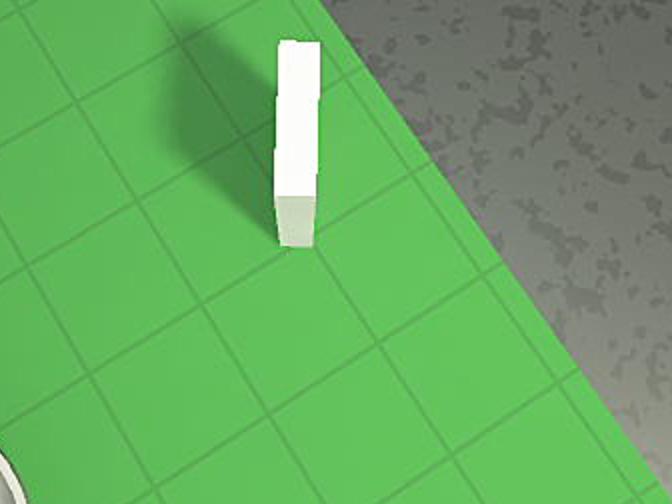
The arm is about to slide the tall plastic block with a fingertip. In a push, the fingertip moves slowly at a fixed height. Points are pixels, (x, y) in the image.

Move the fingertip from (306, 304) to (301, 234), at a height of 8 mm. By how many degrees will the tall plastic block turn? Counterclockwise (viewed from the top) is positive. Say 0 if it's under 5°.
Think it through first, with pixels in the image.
In the image, it goes mostly up.
The center of mass is at (297, 155). Projected to the push's height, it's at (298, 178).
The push's line passes through the center of mass.
Pushing up, through the center of mass, slides it with almost no turn.
Answer: 0
